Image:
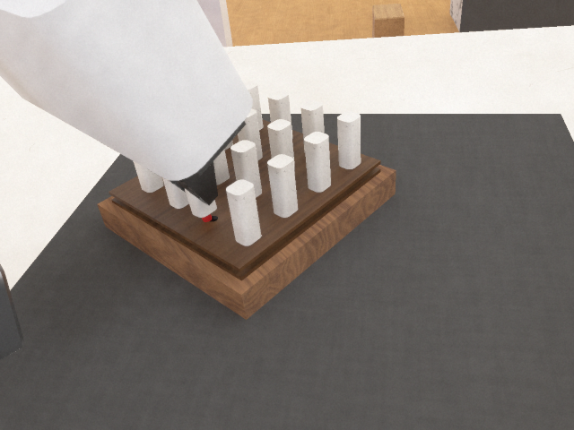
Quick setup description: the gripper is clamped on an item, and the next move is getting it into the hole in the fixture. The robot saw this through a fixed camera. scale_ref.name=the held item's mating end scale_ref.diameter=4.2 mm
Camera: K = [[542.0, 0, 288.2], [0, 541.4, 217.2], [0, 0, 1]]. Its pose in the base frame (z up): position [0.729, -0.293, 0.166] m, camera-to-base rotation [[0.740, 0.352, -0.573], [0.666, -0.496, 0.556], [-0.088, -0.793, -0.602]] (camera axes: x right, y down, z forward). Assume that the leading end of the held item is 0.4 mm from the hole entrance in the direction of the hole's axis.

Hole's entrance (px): (213, 218)
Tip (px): (207, 219)
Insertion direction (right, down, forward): [0.09, 0.79, 0.60]
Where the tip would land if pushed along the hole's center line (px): (207, 220)
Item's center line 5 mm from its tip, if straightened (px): (205, 210)
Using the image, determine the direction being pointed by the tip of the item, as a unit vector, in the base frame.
[0.10, 0.00, -0.99]
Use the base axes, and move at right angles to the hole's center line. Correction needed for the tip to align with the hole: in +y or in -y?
+y
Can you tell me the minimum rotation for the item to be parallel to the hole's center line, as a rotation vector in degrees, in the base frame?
[0, 6, 0]
